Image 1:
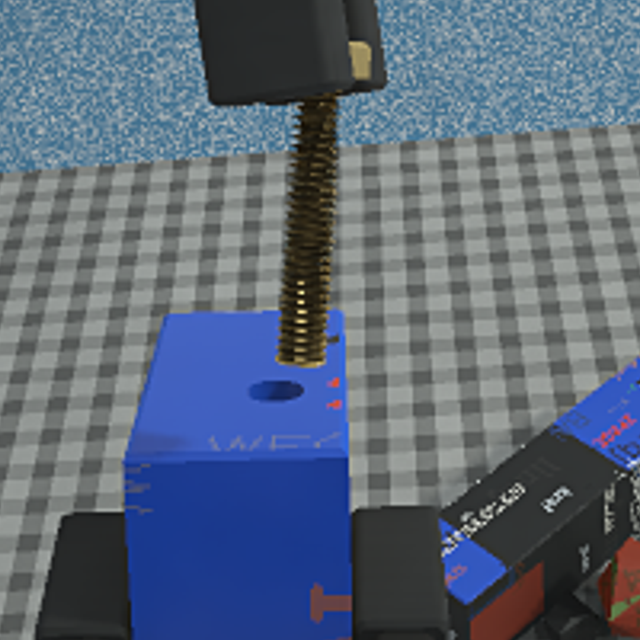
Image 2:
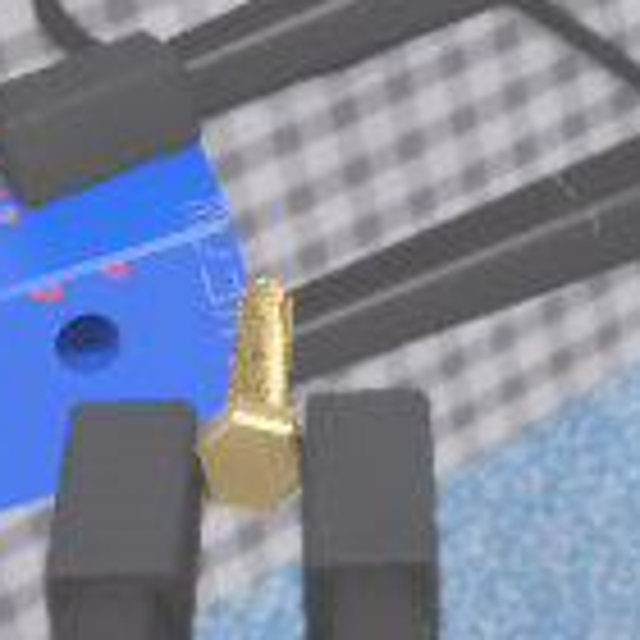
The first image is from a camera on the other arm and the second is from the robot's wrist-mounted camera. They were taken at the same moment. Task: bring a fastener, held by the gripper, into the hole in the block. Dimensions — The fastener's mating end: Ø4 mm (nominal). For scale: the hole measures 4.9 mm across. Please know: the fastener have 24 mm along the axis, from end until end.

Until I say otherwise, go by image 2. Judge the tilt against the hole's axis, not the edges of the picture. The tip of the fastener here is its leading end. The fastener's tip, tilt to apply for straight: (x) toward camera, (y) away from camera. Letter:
x
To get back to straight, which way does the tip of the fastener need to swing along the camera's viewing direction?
Toward the camera
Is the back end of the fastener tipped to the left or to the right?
left
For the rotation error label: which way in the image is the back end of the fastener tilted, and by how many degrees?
Left, 10.8°
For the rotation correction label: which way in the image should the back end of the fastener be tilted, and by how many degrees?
Right, 10.8°
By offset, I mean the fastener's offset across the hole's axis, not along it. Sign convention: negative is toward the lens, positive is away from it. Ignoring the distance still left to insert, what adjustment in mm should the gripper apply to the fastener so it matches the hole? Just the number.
2.6
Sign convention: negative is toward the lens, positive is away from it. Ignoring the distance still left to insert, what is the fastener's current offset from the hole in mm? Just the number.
-2.6
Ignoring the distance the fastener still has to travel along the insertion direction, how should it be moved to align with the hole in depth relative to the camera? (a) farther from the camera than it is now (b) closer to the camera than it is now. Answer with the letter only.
a
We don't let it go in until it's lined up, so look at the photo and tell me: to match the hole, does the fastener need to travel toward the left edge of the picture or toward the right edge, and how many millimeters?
Toward the left edge, 12.8 mm
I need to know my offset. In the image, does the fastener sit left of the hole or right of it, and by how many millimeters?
Right of it, 12.8 mm
